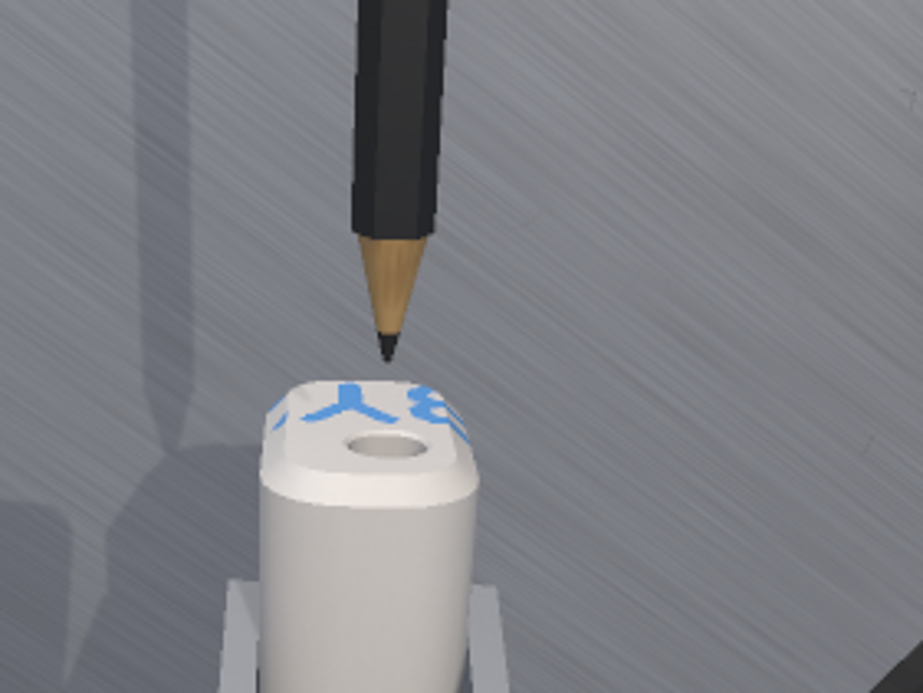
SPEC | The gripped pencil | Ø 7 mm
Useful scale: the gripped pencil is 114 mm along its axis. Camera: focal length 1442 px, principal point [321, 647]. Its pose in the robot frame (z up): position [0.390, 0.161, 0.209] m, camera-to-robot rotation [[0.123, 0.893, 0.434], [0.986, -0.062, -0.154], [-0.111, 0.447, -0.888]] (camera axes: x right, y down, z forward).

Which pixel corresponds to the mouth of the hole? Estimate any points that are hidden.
[387, 443]
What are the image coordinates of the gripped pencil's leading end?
[387, 361]
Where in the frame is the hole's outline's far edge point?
[388, 430]
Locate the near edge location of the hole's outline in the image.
[387, 456]
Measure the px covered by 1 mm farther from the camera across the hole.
3.4
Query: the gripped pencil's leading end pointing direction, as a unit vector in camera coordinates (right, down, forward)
[-0.02, 0.89, 0.45]
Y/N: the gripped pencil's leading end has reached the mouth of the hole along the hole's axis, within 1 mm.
no
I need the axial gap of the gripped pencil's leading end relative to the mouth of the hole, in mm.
10.4 mm
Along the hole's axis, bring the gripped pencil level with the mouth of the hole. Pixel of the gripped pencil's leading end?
[382, 474]
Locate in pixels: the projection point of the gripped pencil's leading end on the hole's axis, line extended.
[392, 335]
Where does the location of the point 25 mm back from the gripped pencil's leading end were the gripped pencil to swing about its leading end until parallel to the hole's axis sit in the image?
[400, 51]
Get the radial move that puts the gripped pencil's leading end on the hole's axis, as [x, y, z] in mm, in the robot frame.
[0.0, -0.1, -8.7]
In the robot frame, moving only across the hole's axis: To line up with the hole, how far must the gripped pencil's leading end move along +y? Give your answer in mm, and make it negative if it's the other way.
-0.1
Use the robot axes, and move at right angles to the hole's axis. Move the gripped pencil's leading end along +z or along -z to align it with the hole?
-z
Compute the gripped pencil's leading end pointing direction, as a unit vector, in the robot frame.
[0.99, -0.15, 0.00]
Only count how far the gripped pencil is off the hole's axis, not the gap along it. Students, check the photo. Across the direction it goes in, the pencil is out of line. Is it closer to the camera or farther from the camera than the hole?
Closer
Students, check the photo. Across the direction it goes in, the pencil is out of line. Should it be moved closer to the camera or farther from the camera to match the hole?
Farther
